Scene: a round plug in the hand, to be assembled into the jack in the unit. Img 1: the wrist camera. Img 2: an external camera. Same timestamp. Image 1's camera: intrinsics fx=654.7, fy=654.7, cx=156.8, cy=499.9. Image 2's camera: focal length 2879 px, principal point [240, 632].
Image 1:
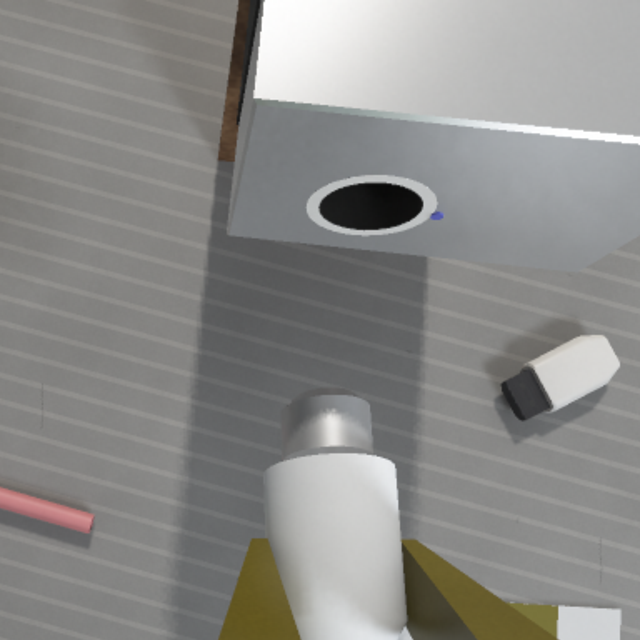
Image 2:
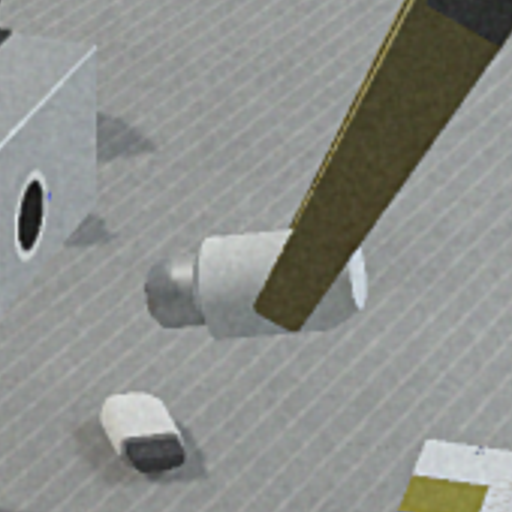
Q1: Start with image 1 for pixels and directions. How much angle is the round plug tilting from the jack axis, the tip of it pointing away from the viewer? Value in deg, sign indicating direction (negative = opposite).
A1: 11
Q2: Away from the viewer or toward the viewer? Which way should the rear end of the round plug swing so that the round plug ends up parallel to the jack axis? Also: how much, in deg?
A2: 11° away
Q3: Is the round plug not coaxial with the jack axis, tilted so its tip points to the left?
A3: Yes
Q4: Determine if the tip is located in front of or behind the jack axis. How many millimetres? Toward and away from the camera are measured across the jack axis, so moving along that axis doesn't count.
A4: 13.4 mm behind
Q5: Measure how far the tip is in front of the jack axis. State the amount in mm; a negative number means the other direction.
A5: -13.4
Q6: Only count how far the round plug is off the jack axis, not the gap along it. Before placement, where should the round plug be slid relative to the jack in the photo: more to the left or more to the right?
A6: It should be slid more to the right.
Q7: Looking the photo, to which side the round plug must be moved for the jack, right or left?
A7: Right
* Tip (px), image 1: [323, 399]
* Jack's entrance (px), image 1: [369, 207]
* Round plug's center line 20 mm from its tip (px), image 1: [329, 505]
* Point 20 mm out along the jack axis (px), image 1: [356, 329]
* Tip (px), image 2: [152, 294]
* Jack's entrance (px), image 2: [30, 215]
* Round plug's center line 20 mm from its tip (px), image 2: [238, 286]
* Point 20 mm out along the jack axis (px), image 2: [115, 229]
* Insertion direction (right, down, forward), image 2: [-0.95, -0.18, 0.24]
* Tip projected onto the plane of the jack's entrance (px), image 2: [30, 274]
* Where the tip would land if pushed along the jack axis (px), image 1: [341, 242]
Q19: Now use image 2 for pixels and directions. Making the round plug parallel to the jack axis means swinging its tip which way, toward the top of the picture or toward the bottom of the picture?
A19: Up
